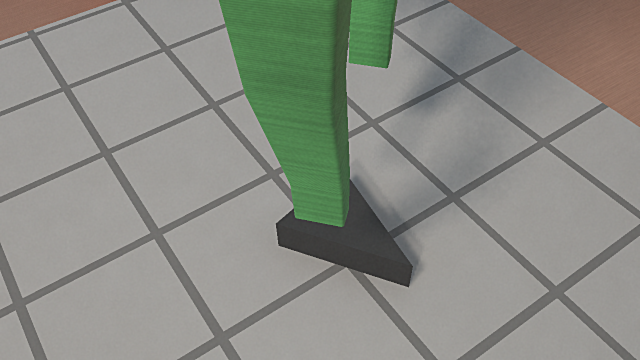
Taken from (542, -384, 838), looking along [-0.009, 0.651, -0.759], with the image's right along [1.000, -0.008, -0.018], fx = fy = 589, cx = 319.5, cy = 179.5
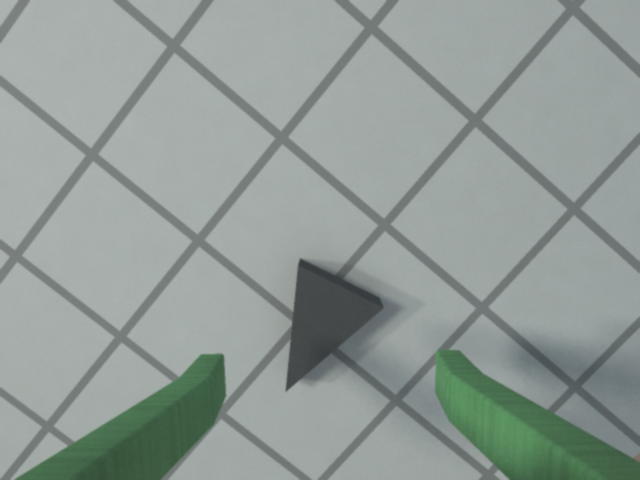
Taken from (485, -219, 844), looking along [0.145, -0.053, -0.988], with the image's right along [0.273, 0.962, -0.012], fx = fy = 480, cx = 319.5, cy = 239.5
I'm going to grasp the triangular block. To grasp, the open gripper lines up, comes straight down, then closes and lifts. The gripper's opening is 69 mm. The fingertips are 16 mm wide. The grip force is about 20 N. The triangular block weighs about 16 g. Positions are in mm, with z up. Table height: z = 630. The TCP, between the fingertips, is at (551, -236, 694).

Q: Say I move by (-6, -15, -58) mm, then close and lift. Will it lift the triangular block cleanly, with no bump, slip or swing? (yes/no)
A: no

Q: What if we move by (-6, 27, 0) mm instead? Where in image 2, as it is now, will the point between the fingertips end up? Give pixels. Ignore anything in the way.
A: (406, 334)

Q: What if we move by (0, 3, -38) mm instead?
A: (336, 332)

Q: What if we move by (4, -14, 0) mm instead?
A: (293, 395)

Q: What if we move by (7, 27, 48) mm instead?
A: (451, 460)
